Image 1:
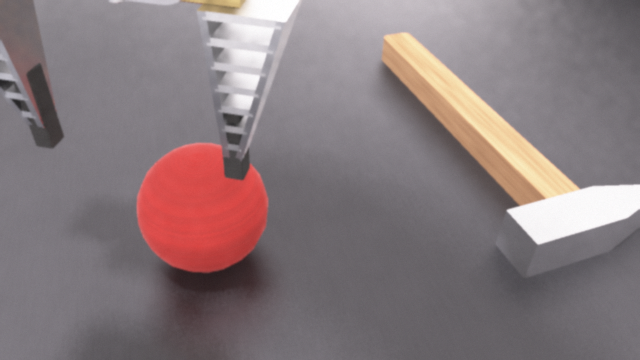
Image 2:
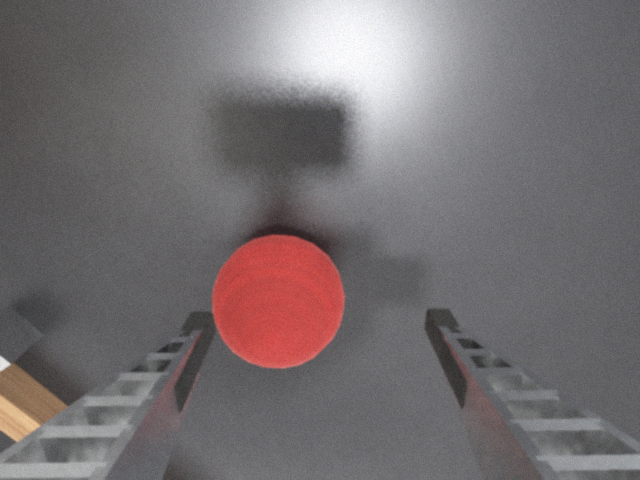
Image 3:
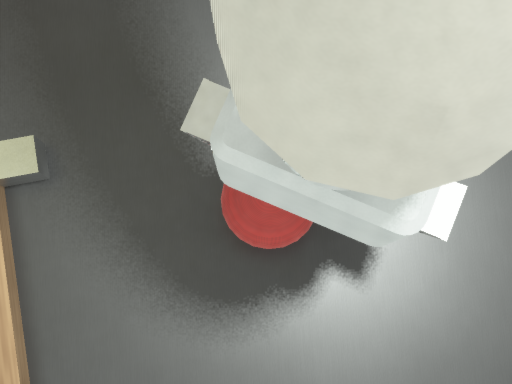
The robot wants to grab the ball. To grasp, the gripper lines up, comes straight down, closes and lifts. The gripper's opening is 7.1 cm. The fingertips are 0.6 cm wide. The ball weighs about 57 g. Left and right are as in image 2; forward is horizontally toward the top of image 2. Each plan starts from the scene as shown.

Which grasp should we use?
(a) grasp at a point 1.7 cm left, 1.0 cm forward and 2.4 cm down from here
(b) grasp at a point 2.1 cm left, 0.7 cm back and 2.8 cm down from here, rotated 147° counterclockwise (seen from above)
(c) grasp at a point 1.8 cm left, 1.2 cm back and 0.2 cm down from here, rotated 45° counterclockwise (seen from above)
(b)
